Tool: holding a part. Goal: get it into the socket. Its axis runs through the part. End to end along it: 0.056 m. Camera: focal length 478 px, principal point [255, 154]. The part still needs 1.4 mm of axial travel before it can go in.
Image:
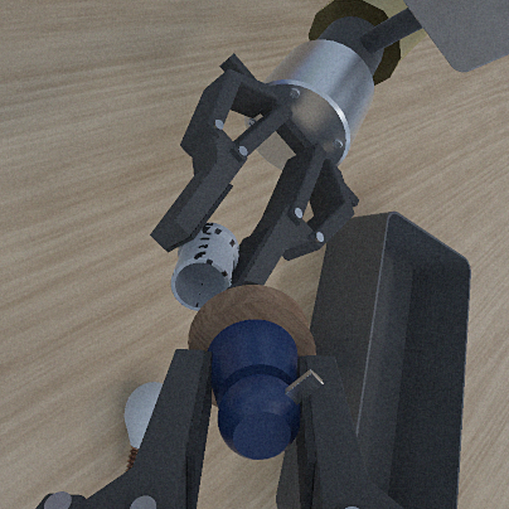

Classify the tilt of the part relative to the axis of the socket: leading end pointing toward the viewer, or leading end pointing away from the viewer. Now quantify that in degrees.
Away, 1°
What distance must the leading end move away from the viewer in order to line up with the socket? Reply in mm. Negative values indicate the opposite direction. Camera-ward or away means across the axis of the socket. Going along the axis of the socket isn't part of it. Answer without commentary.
-3.0
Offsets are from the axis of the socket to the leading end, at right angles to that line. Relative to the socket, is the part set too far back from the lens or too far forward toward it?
Too far back from the lens, 3.0 mm.
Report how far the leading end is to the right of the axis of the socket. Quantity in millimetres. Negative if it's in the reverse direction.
15.9
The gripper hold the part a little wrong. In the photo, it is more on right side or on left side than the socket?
Right side
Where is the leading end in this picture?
[244, 302]
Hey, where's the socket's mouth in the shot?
[200, 285]
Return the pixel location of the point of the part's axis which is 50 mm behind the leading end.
[259, 416]
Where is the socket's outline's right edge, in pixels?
[225, 289]
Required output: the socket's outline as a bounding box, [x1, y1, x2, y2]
[175, 262, 225, 308]
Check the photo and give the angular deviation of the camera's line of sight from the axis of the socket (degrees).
32°
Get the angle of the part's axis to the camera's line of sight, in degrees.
33°
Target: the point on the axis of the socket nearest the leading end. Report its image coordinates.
[199, 287]
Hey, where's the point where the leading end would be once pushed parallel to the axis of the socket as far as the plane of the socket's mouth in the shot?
[244, 300]
